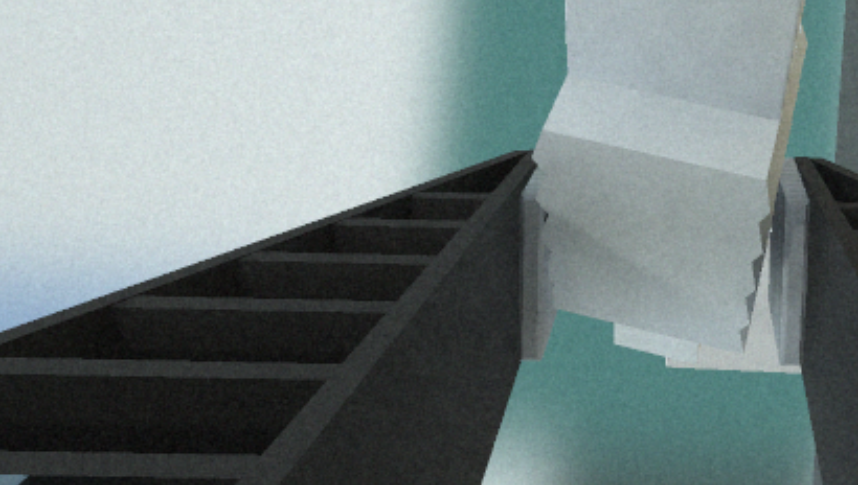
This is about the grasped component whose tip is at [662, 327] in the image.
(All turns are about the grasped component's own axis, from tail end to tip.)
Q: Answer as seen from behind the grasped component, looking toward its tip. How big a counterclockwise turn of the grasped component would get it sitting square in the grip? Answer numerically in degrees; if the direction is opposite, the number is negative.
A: 12.5
